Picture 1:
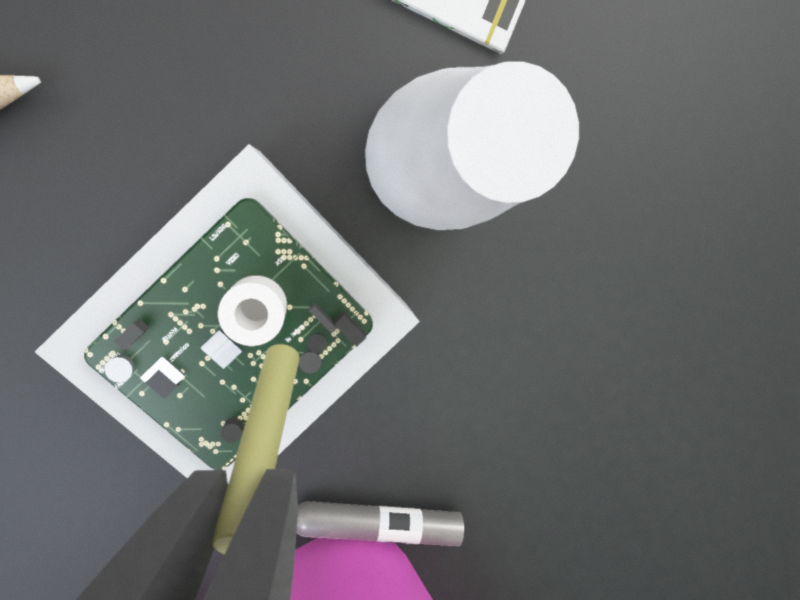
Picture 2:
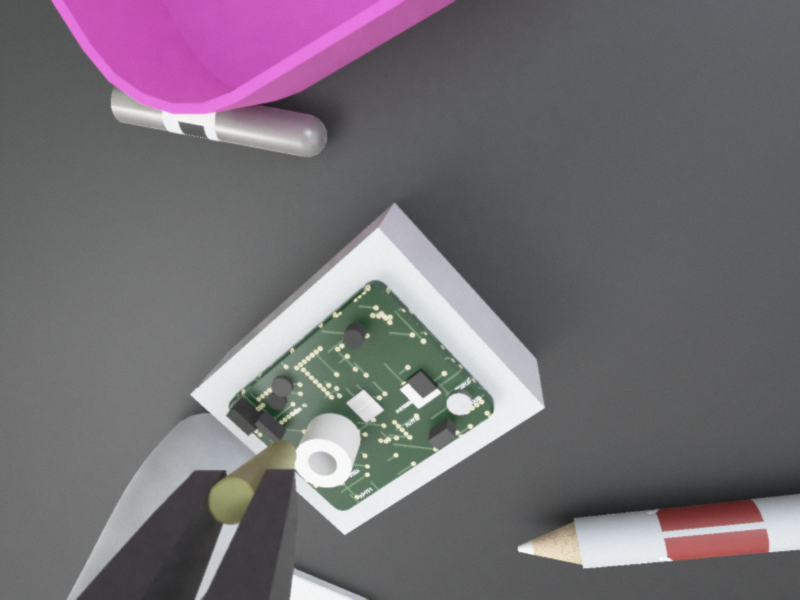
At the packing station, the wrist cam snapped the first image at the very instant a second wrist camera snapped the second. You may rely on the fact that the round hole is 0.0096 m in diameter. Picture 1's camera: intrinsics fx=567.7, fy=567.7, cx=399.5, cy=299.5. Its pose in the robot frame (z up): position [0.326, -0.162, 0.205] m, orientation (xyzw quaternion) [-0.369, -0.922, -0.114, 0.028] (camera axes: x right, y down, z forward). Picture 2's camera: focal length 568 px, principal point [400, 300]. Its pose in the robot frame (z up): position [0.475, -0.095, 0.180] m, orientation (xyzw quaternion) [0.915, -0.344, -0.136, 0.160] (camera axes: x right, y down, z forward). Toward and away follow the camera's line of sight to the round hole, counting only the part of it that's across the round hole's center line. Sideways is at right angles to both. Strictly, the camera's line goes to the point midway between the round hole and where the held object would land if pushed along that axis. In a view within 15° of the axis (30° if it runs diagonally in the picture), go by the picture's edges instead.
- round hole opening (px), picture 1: [251, 314]
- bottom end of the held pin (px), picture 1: [282, 355]
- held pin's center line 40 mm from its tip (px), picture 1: [249, 486]
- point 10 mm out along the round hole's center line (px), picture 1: [247, 322]
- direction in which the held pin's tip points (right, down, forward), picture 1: [0.03, -0.64, 0.77]
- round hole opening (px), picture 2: [322, 463]
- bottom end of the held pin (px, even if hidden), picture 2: [281, 455]
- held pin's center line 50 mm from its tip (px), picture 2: [235, 497]
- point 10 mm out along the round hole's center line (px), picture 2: [313, 485]
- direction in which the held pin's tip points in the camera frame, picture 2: [-0.02, 0.11, 0.99]
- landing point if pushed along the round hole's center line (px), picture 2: [292, 435]
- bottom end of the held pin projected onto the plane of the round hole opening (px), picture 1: [285, 345]
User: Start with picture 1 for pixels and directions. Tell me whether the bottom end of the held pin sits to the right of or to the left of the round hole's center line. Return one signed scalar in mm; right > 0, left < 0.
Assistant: +9.0
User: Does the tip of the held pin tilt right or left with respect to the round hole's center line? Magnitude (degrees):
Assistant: right, 8°
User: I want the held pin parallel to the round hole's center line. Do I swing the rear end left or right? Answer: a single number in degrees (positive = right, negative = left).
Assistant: +8
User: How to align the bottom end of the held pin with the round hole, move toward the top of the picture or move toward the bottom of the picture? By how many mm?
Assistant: up, 9.5 mm
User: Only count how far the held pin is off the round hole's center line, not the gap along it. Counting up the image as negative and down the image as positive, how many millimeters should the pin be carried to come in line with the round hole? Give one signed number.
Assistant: -9.5 mm
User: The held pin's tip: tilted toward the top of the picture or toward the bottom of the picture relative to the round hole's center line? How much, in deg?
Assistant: up, 29°
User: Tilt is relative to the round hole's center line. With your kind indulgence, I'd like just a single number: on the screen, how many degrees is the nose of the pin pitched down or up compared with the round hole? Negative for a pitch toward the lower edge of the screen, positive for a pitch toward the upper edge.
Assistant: +29°
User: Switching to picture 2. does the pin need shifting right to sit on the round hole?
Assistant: yes
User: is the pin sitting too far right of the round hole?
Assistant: no
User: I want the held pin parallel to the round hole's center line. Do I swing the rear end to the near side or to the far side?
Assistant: far side
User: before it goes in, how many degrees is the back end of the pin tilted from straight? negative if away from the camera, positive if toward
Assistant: +30°
